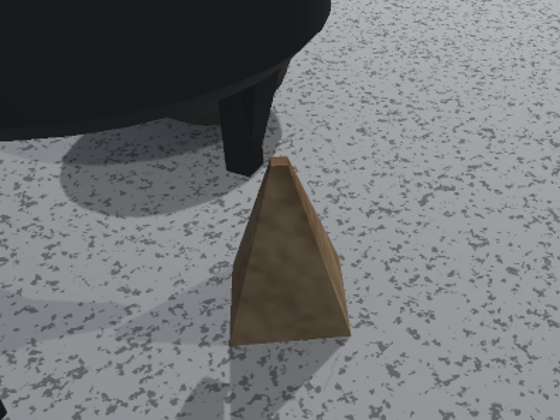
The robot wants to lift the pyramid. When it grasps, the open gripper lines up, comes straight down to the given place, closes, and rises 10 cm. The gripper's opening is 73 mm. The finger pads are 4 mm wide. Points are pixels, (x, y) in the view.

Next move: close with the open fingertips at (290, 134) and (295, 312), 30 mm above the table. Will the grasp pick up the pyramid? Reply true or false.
true
